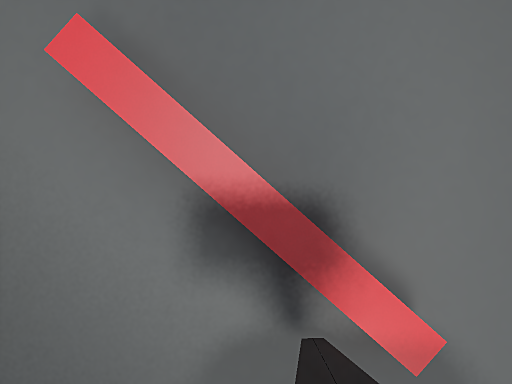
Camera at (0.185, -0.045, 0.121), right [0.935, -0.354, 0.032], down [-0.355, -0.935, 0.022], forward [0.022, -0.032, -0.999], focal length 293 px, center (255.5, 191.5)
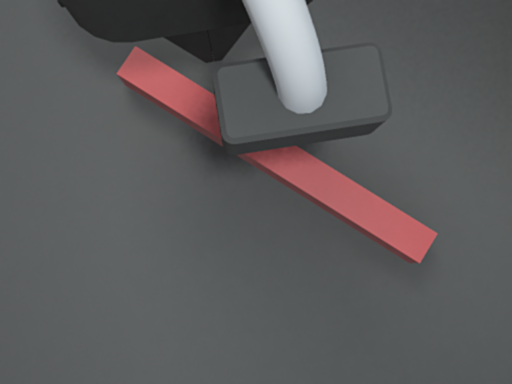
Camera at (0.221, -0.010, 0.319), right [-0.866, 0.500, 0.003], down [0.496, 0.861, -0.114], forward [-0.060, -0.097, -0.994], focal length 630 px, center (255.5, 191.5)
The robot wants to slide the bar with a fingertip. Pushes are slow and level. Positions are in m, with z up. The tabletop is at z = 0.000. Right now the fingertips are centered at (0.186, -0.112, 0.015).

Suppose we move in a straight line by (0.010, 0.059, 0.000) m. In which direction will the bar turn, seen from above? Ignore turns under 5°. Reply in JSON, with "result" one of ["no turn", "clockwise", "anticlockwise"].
{"result": "anticlockwise"}
